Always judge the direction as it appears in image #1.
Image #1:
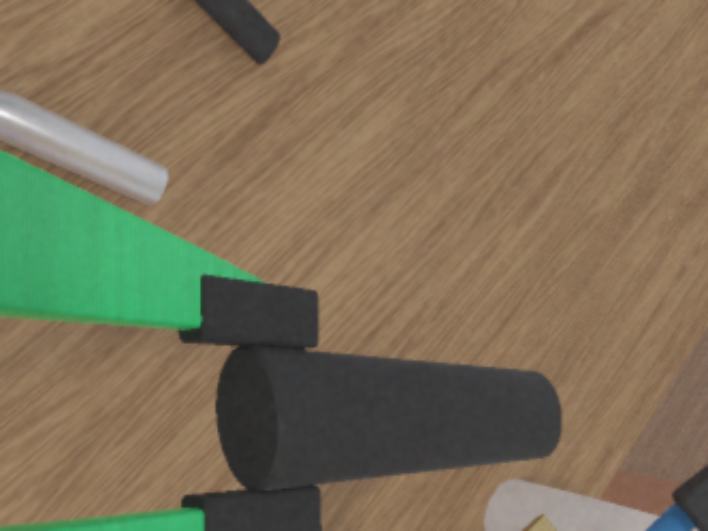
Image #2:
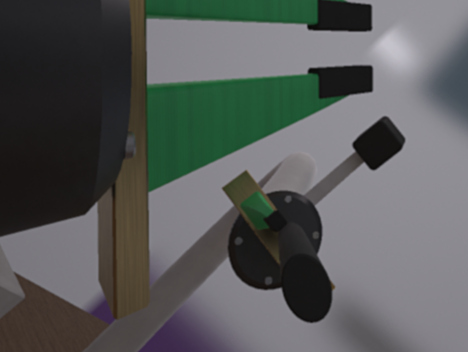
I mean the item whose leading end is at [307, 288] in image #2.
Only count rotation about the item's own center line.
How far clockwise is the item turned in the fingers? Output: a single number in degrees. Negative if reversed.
-9.0
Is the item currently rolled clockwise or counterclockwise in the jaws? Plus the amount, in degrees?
counterclockwise, 9.0°
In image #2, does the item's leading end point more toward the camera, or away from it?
toward
